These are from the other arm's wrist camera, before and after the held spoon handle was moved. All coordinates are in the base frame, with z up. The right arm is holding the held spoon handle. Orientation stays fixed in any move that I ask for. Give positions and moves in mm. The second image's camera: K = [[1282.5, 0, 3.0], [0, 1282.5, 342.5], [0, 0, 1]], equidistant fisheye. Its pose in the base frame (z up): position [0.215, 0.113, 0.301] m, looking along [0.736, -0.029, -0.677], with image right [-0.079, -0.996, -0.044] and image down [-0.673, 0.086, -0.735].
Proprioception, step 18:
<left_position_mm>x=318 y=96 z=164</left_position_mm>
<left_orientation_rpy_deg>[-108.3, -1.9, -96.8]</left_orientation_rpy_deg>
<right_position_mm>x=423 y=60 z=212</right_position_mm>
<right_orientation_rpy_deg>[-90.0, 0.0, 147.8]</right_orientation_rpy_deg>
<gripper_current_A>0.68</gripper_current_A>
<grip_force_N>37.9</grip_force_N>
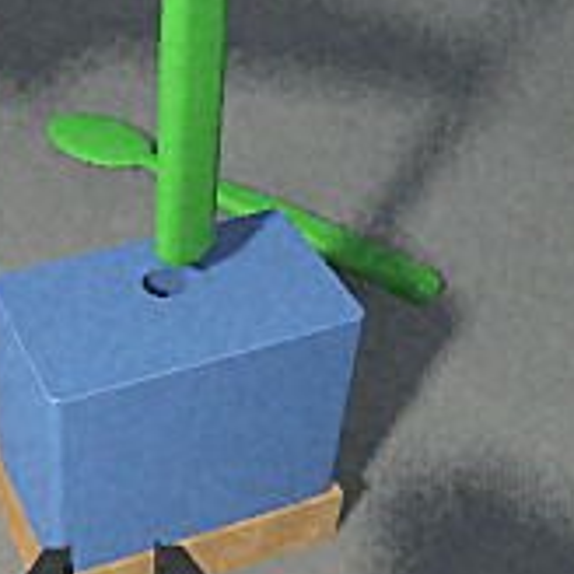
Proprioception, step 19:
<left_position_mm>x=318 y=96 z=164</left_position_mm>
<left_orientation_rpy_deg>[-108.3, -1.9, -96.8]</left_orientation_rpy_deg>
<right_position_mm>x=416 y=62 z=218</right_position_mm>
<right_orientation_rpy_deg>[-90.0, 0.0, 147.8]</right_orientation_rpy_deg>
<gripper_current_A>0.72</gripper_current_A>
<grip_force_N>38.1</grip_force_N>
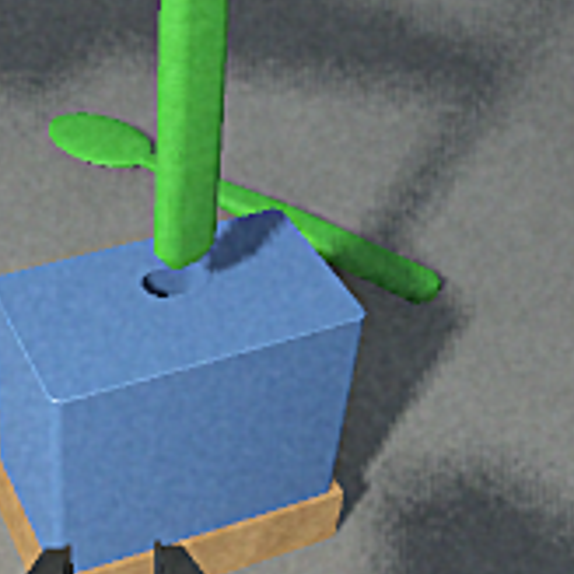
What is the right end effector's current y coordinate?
62 mm
